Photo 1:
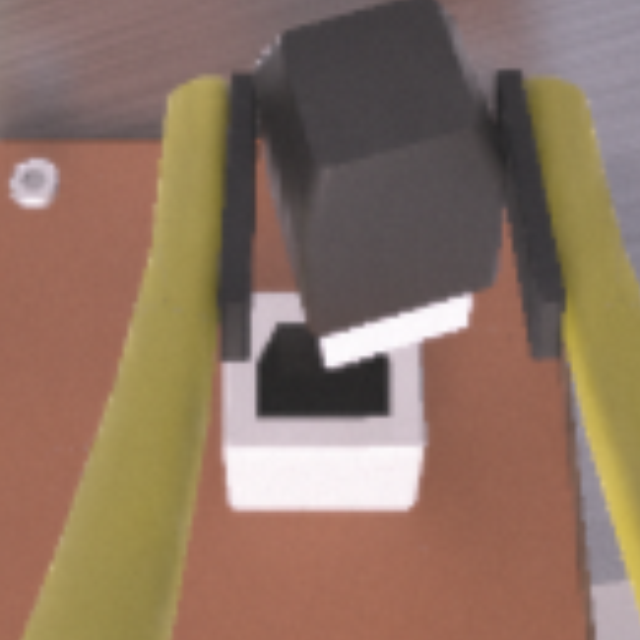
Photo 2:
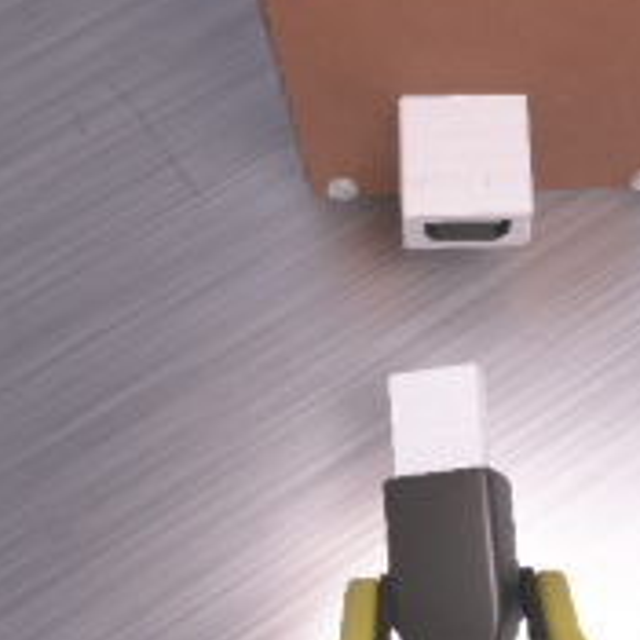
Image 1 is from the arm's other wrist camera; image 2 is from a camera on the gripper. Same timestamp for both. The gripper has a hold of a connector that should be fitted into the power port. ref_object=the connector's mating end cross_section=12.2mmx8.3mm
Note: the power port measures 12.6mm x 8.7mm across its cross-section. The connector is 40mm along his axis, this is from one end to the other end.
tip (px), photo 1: (383, 299)
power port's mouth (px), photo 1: (323, 369)
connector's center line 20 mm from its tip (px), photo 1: (380, 200)
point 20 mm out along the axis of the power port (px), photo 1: (325, 290)
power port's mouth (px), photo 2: (467, 231)
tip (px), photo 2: (439, 374)
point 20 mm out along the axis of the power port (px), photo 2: (472, 364)
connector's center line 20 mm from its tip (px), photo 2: (450, 517)
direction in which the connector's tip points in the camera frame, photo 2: [-0.09, -0.96, 0.27]
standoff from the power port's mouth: 21.5 mm
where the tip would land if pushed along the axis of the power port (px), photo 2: (433, 229)
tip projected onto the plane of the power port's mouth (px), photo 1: (375, 384)

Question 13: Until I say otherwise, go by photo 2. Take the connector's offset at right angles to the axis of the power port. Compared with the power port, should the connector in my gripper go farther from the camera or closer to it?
It should go farther from the camera.

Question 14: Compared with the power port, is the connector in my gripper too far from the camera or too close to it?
It's too close to the camera.

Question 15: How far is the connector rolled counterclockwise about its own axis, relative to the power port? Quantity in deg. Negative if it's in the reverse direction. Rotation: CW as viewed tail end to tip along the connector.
+15

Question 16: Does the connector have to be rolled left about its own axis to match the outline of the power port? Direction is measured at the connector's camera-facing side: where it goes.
no
